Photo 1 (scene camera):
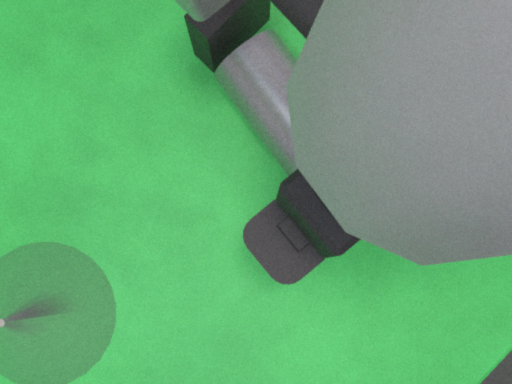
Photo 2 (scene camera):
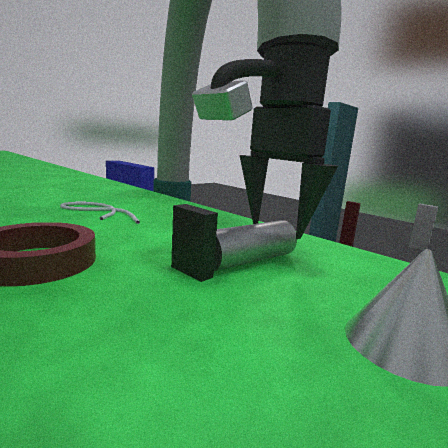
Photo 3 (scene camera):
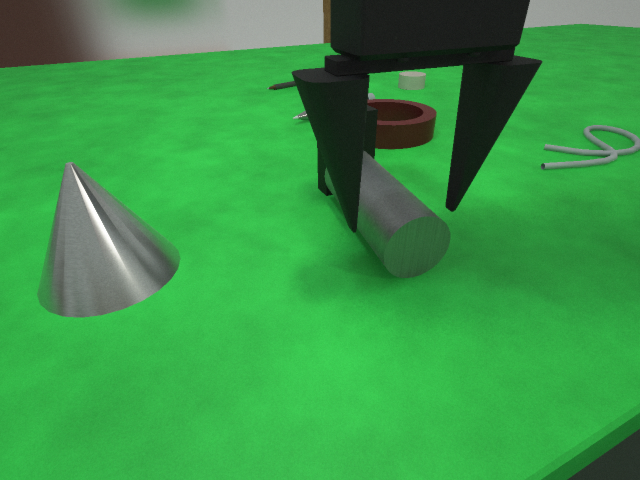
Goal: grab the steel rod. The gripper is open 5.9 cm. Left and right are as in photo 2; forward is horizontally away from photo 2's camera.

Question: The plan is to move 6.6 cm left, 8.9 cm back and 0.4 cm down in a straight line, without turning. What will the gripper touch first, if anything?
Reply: The steel rod
